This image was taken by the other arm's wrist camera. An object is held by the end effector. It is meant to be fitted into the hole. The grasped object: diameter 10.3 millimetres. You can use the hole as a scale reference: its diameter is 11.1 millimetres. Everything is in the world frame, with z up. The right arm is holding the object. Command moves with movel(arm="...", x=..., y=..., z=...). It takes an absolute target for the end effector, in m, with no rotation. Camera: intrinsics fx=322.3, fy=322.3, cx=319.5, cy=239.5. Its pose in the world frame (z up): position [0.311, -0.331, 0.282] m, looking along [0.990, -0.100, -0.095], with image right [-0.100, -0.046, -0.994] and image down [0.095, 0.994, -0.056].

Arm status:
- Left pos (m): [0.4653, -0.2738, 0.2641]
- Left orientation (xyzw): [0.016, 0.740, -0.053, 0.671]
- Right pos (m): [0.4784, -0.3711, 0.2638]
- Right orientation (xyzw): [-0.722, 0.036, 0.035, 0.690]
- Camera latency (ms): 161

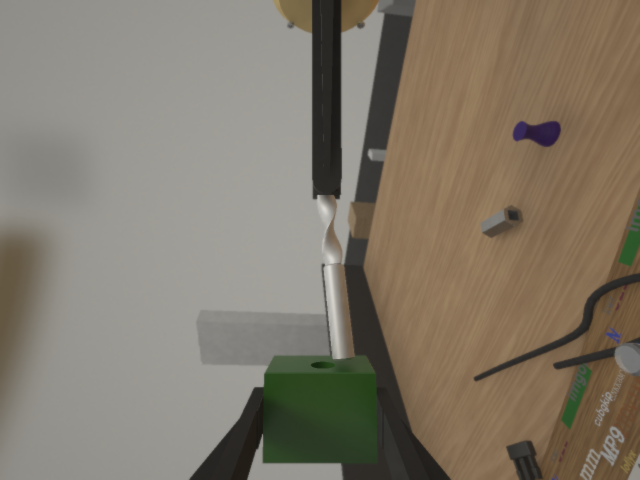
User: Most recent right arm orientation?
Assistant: [-0.722, 0.036, 0.035, 0.690]
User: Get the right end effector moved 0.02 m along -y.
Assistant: movel(arm="right", x=0.4784, y=-0.3911, z=0.2638)
